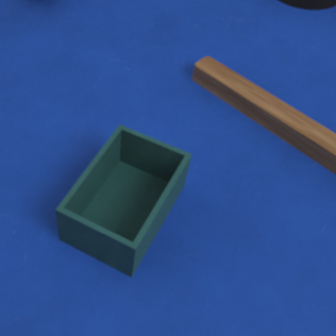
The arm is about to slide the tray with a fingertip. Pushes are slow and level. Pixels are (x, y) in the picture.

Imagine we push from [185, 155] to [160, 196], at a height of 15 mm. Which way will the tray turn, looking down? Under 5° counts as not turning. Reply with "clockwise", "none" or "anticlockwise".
clockwise

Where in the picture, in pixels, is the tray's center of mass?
[125, 200]

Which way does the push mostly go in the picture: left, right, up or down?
down
